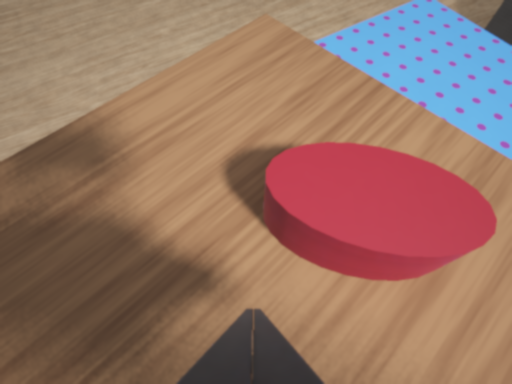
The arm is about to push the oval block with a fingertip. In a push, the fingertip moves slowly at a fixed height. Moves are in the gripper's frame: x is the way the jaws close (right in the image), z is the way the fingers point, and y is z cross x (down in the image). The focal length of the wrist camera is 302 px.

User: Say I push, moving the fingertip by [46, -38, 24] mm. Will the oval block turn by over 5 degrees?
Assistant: No.

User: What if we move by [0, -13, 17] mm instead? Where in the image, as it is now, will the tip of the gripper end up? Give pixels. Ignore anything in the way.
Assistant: [254, 274]

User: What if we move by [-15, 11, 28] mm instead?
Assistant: [222, 314]
